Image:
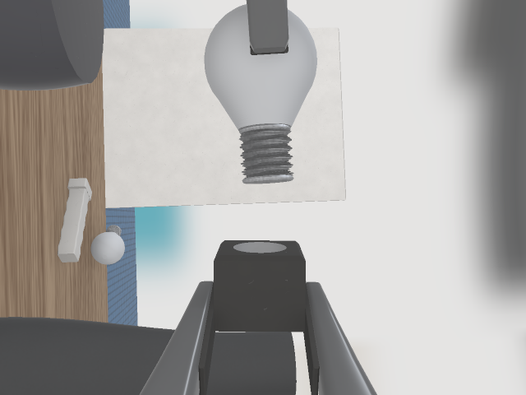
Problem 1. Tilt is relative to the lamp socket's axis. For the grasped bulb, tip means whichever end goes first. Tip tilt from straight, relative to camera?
8° toward the camera.
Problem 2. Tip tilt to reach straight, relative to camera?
8° away from the camera.
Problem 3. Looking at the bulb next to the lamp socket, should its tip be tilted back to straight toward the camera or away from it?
Its tip should be tilted back away from the camera.
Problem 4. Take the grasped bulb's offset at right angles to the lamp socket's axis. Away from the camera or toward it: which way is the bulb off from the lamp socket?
toward
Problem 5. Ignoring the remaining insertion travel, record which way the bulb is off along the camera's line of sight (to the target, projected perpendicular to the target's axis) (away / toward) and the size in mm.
Toward, 12 mm
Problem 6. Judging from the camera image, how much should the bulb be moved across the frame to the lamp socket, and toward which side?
2 mm toward the left
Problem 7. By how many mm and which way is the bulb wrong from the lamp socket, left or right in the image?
2 mm right
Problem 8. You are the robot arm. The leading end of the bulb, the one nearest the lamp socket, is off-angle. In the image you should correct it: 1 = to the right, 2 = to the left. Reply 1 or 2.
2
